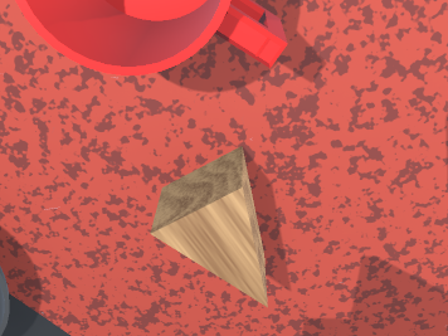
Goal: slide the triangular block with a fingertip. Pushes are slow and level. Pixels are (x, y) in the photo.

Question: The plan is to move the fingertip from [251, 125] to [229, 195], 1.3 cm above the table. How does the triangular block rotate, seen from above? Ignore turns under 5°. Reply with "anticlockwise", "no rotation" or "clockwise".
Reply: no rotation
